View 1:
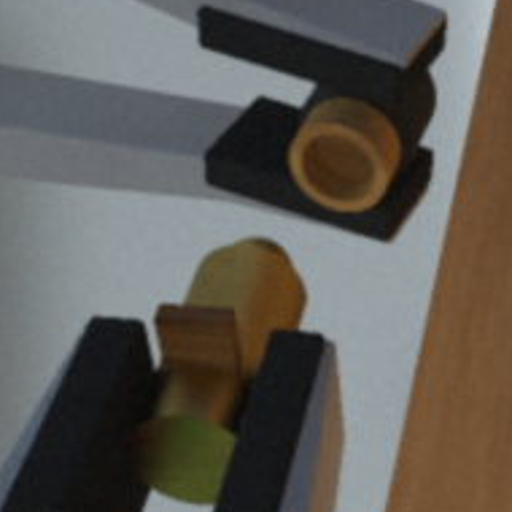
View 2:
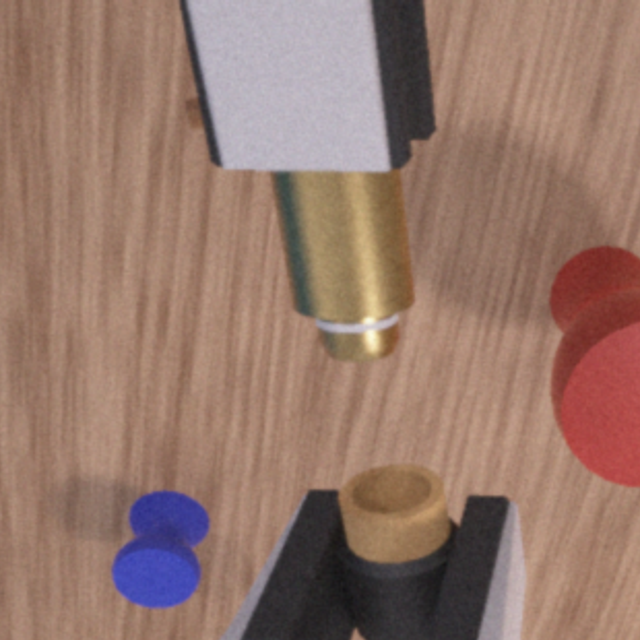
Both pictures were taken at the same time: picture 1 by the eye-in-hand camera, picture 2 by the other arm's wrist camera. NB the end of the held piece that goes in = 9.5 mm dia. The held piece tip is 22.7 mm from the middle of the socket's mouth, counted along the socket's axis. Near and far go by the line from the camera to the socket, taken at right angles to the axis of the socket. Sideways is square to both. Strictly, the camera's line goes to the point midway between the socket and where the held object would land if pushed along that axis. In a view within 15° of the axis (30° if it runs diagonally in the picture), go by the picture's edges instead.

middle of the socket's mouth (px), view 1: [338, 168]
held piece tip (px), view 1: [261, 260]
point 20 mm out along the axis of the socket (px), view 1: [291, 251]
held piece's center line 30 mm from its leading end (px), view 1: [205, 421]
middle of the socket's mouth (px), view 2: [392, 491]
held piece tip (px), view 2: [361, 351]
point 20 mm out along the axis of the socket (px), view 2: [368, 359]
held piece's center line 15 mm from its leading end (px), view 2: [343, 226]
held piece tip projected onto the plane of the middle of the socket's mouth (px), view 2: [389, 504]
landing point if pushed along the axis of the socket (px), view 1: [316, 166]
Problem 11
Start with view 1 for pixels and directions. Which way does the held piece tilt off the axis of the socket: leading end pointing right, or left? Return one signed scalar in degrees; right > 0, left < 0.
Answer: -7
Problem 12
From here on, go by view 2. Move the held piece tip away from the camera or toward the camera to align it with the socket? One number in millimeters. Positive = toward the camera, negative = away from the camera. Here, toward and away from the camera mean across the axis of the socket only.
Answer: -3.1
